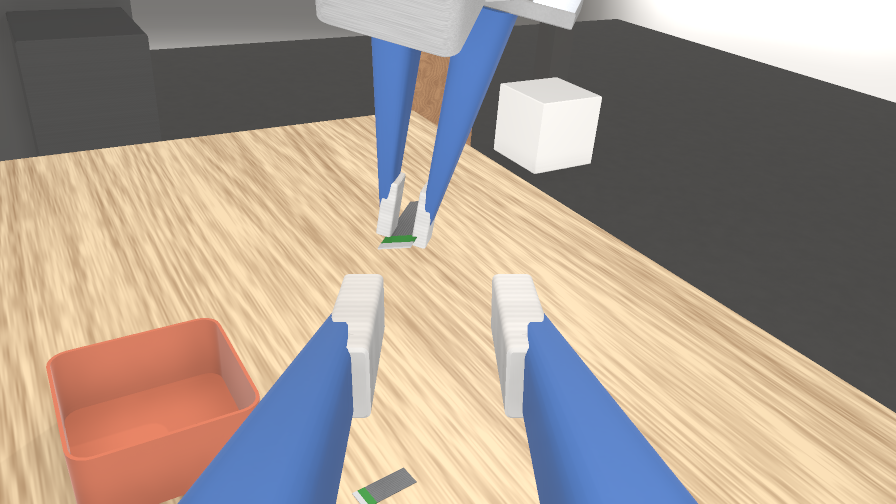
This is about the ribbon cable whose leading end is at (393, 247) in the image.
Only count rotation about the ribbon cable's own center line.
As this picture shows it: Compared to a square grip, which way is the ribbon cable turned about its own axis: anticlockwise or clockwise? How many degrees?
Anticlockwise, 25 deg
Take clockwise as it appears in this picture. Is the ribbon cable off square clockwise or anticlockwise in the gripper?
Anticlockwise
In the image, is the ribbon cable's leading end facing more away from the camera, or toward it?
Toward
